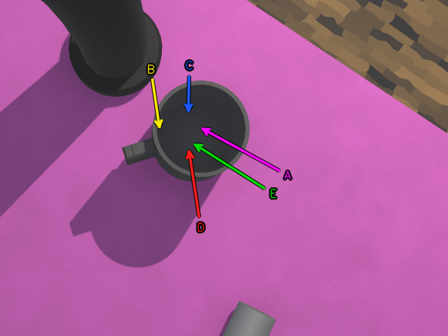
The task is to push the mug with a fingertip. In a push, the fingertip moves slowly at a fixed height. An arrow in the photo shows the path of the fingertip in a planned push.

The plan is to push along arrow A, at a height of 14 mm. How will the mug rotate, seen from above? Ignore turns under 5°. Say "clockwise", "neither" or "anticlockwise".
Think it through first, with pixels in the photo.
The push goes from (278, 170) to (202, 128).
In the photo, it goes mostly left.
The center of mass is at (189, 137).
The push's line passes above the center of mass.
Pushing left, above the center of mass, turns it counterclockwise.
Answer: anticlockwise
